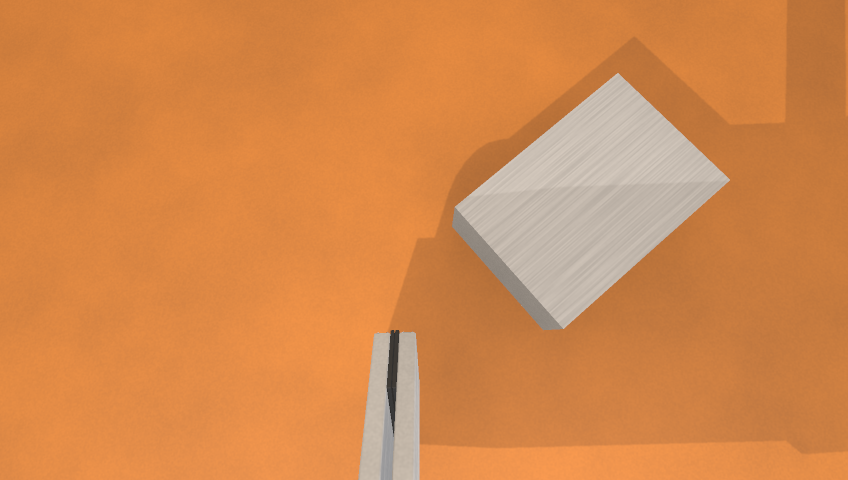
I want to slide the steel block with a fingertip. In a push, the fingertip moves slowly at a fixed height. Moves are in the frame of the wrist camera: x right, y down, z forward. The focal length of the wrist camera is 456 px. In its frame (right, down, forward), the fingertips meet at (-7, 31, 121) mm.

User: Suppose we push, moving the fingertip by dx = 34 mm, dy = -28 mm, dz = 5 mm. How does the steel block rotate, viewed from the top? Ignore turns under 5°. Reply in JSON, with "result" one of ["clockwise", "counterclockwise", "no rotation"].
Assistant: {"result": "no rotation"}

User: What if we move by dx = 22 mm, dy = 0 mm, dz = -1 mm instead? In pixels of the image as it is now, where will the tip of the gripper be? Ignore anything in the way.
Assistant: (482, 359)
